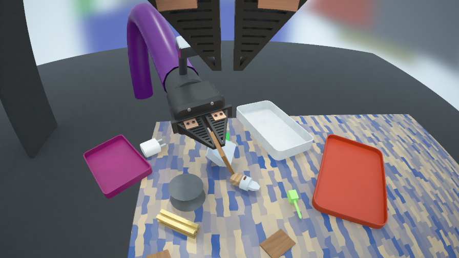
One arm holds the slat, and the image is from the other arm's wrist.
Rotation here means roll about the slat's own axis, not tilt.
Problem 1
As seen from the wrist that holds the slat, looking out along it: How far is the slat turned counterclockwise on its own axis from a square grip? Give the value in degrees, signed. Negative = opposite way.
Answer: -18
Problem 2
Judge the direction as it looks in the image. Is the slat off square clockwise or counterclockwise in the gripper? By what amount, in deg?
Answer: 18 degrees counterclockwise
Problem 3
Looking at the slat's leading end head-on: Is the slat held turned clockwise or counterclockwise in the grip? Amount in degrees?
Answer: 18 degrees counterclockwise
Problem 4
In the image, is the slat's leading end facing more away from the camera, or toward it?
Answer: toward
